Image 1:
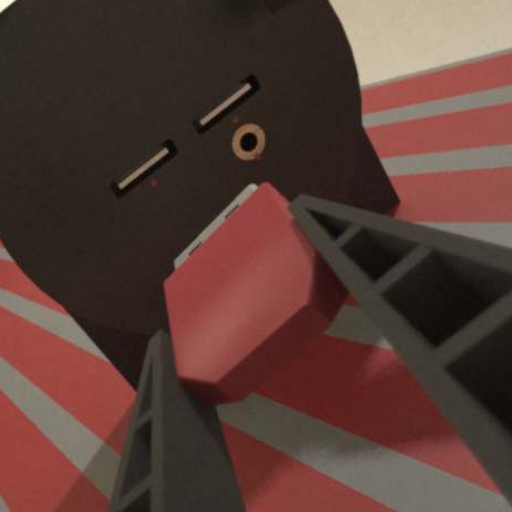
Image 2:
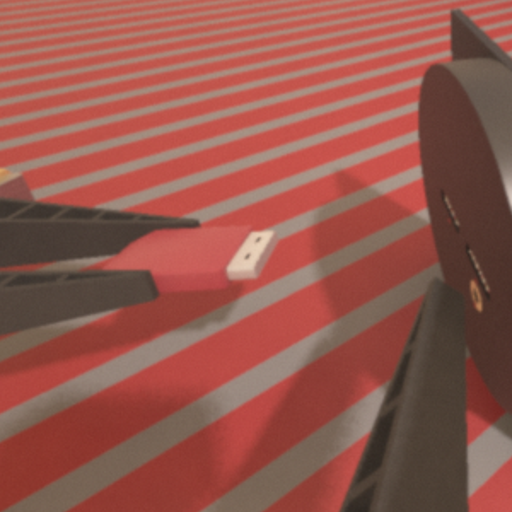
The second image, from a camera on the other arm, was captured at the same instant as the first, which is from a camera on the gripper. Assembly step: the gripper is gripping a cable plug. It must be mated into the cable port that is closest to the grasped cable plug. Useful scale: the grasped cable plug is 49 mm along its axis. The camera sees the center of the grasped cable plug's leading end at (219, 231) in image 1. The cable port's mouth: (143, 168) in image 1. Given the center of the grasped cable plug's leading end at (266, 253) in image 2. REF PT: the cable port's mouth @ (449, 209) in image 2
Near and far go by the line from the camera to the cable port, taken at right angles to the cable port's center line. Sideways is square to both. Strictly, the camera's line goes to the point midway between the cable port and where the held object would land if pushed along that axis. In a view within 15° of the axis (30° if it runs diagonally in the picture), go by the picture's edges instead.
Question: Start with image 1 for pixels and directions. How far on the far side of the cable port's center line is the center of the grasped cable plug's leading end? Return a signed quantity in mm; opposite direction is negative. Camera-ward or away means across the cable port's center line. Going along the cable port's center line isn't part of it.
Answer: +2.4

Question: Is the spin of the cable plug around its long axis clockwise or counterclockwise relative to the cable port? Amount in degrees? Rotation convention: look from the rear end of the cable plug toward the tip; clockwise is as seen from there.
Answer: counterclockwise, 13.7 degrees

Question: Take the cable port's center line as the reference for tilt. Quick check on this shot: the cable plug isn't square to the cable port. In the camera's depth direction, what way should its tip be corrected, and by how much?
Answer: Toward the camera, 6.2°

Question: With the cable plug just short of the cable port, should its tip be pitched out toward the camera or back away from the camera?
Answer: Out toward the camera

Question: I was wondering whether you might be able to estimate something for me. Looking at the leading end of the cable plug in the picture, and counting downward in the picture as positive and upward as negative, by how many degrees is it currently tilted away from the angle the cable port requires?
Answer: -12.0°

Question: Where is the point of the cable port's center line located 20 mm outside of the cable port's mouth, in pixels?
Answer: (160, 177)

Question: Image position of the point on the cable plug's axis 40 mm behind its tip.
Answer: (257, 322)

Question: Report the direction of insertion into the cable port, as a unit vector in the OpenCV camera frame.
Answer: [-0.20, -0.33, 0.92]

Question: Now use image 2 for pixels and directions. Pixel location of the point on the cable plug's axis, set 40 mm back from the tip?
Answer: (148, 260)

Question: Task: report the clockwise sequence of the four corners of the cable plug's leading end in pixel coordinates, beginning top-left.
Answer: (275, 229), (278, 241), (256, 280), (253, 267)

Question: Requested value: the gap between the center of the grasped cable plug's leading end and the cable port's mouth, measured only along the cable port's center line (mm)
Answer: 69.5 mm

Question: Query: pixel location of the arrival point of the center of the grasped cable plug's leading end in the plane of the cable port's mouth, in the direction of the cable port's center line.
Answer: (447, 212)

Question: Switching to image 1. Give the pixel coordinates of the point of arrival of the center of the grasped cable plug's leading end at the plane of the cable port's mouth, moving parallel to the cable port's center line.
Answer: (144, 183)

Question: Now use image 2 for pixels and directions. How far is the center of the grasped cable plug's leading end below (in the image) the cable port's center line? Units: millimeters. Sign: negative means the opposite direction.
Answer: +0.9

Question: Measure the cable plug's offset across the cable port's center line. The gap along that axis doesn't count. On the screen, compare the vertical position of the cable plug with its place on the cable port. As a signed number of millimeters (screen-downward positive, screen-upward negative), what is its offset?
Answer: +0.9 mm

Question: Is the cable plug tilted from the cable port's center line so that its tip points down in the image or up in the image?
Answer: down
